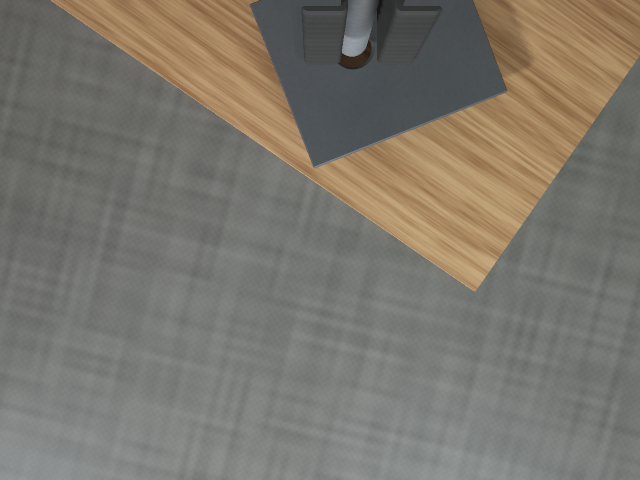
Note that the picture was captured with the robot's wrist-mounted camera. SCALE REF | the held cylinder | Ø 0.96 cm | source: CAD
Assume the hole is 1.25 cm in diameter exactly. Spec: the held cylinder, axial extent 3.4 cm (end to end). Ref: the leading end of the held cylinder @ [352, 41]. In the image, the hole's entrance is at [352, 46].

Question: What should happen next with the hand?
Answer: It's lined up and straight, so slide it straight in.
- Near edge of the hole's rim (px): [348, 65]
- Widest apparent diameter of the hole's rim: 39 px
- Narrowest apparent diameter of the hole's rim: 38 px
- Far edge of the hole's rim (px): [356, 27]
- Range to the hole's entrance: 15.1 cm
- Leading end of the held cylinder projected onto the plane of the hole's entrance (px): [350, 47]
